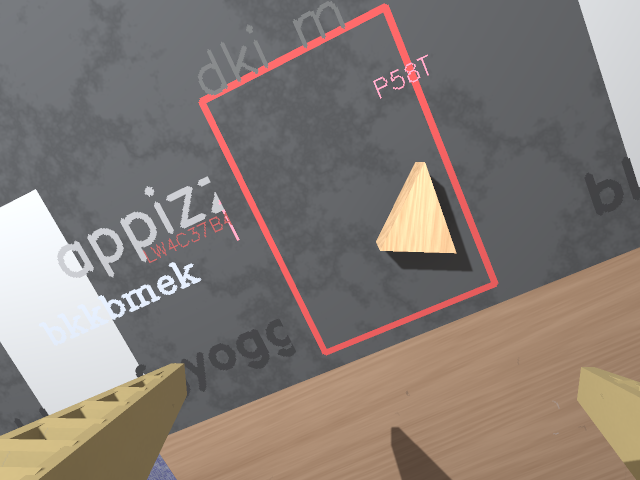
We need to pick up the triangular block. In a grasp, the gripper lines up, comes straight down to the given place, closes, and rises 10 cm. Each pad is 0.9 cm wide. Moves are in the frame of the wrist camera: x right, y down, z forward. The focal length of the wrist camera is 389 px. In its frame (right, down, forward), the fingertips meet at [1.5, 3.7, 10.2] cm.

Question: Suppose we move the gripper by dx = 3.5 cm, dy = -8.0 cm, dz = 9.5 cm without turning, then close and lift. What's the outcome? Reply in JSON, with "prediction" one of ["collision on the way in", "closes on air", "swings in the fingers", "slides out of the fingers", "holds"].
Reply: {"prediction": "holds"}

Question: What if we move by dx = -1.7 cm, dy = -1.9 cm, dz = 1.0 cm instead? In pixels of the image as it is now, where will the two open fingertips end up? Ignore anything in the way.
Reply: [141, 303] and [495, 304]

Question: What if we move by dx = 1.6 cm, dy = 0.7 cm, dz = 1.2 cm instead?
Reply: [253, 389] and [608, 394]
